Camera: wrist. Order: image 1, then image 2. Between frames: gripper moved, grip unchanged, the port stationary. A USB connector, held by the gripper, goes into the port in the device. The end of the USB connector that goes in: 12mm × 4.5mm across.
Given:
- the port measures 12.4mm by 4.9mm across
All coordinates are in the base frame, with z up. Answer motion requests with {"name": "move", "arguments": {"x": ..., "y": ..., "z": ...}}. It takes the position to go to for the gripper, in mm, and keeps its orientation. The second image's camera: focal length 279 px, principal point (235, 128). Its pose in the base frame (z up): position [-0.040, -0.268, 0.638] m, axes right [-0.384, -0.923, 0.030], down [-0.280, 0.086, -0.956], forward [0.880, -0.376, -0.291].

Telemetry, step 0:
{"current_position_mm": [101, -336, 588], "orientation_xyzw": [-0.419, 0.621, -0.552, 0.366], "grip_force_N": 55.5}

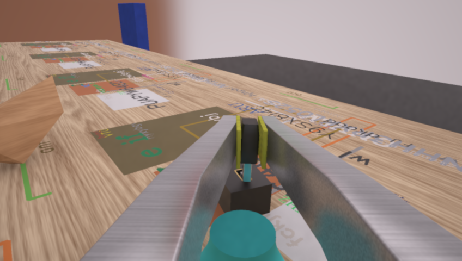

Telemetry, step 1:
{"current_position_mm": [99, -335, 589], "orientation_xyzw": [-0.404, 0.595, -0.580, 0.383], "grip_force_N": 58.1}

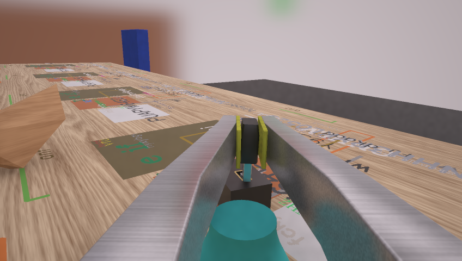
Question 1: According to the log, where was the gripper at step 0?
[101, -336, 588]

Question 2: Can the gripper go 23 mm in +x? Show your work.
Now at [99, -335, 589]
Move by [23, 0, 0]
x: 99 + 23 = 122
y: -335 + 0 = -335
z: 589 + 0 = 589
Answer: {"name": "move", "arguments": {"x": 122, "y": -335, "z": 589}}
